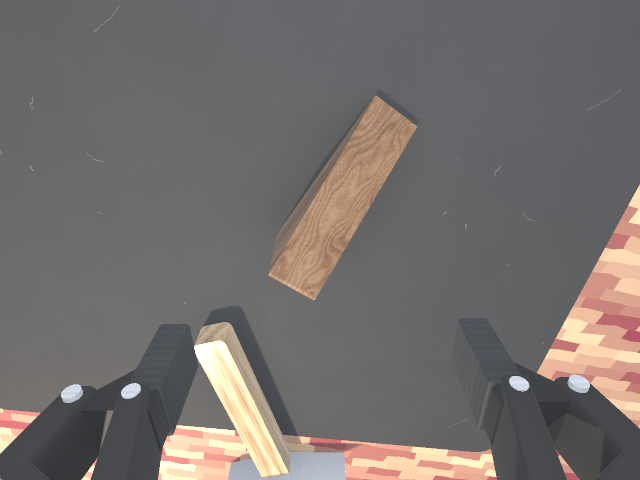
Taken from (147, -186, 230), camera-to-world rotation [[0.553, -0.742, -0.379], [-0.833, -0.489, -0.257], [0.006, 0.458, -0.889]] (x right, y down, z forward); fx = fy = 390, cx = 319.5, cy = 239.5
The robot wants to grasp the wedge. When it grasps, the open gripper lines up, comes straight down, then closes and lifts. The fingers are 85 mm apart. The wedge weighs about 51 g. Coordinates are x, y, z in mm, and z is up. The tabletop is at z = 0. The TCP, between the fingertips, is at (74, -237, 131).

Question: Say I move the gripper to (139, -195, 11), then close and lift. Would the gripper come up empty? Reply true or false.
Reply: true

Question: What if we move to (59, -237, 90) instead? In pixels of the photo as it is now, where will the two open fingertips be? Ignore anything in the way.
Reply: (207, 302) and (402, 298)

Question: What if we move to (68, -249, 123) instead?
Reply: (225, 354) and (459, 349)
